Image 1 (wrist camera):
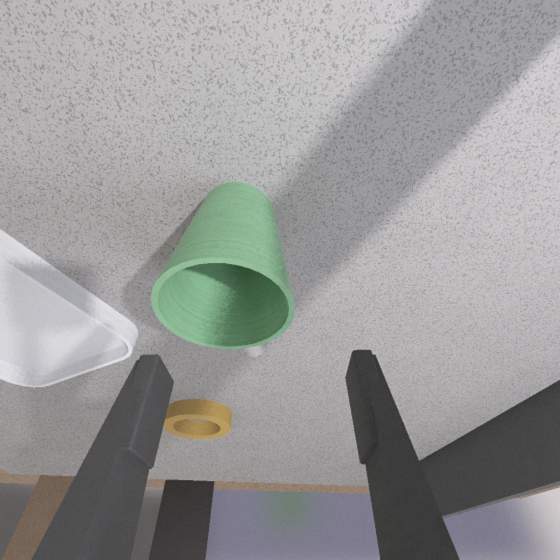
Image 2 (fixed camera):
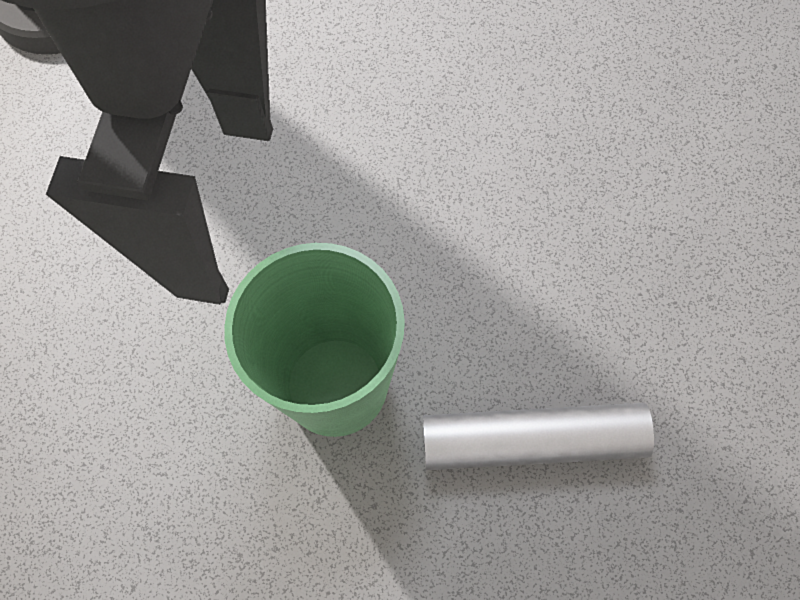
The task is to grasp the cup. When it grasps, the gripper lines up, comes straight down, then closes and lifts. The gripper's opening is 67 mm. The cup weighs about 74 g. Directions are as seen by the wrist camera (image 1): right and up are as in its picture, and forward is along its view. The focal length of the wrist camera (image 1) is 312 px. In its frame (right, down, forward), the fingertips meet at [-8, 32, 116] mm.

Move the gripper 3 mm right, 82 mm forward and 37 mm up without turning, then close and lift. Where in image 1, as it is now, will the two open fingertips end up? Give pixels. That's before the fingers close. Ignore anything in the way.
[218, 274] and [324, 271]

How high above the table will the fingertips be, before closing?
71 mm

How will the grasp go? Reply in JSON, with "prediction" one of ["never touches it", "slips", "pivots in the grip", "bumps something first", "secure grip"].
{"prediction": "secure grip"}
